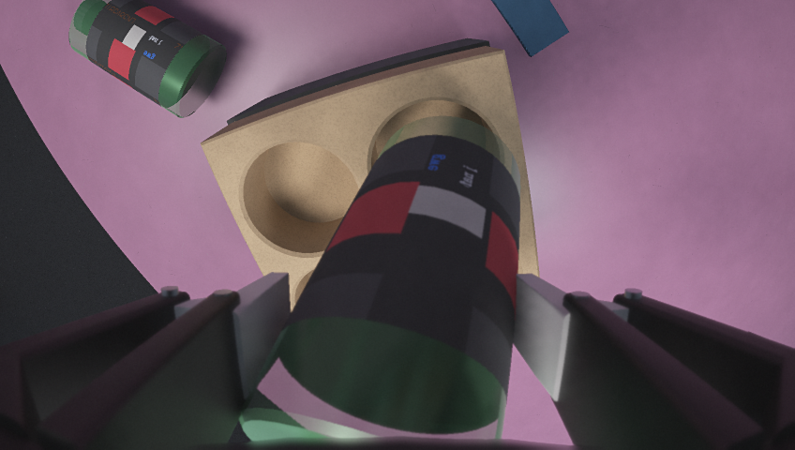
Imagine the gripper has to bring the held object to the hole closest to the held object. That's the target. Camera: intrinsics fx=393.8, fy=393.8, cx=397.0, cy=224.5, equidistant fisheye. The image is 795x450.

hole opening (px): (436, 165)
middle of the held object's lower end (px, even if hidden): (448, 179)
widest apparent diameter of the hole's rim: 130 px
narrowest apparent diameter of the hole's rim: 122 px
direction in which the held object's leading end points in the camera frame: [0.25, -0.63, 0.73]
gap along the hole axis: 22.6 mm
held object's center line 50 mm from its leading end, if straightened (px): (463, 233)
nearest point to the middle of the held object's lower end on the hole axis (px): (440, 182)
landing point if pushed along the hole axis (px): (443, 163)
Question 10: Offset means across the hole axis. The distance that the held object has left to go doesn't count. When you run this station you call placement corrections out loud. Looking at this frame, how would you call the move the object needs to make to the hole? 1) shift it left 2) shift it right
1
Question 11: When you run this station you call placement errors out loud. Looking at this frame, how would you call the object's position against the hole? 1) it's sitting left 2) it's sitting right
2
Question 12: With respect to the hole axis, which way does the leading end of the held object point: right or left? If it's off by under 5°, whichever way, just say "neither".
right
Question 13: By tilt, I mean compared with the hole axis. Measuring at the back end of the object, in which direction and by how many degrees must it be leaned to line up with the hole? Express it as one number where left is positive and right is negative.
-17°
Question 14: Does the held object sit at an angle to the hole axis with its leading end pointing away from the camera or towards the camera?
towards
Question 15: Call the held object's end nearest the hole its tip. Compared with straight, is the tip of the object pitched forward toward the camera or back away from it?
The tip is pitched forward toward the camera.
